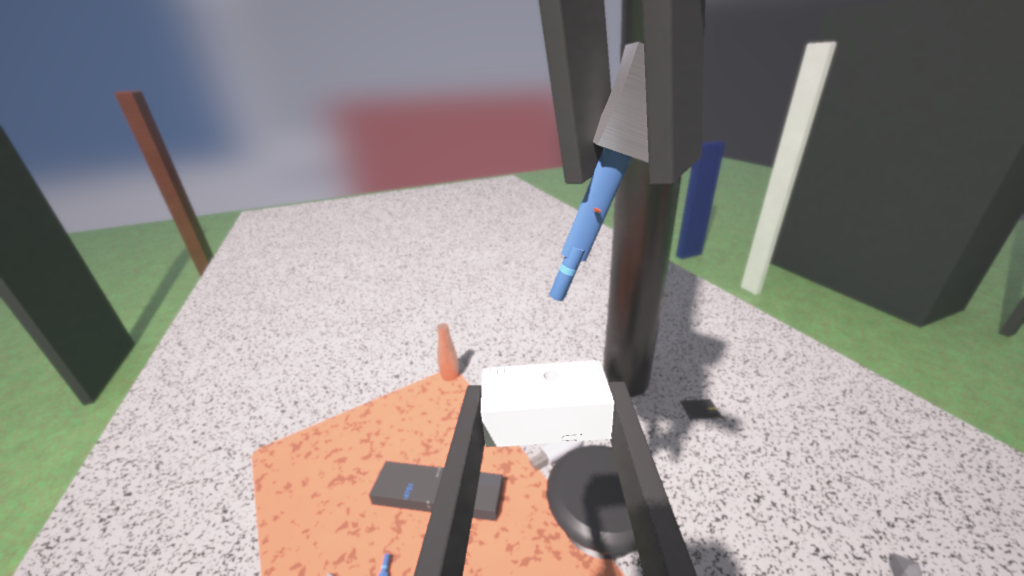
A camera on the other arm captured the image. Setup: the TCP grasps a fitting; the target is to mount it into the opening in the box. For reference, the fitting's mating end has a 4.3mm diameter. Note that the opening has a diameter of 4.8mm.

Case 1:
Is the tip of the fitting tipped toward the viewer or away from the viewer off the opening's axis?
toward
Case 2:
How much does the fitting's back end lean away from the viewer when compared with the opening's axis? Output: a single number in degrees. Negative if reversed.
4
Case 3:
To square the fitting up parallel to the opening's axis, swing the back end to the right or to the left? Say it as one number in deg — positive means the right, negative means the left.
-21
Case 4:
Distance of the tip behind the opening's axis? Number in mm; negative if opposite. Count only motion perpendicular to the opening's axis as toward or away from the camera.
2
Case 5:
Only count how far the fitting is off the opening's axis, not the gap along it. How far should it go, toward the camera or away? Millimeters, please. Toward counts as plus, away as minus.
+2 mm
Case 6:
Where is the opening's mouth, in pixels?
[551, 375]
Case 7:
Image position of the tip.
[556, 297]
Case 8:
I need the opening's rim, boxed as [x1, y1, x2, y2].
[542, 369, 559, 381]
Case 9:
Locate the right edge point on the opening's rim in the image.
[559, 375]
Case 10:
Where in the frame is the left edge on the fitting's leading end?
[548, 294]
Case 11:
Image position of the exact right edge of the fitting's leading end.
[564, 299]
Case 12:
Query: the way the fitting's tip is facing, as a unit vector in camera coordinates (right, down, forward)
[-0.31, 0.85, 0.43]
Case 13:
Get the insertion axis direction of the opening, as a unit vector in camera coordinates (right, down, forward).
[0.06, 0.87, 0.49]
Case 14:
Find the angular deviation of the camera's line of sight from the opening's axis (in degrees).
48
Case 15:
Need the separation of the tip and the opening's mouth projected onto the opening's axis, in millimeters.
25
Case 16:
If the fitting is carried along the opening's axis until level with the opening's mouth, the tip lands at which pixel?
[556, 369]
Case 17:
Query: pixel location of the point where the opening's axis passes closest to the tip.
[550, 301]
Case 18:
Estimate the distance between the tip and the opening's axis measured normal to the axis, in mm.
3
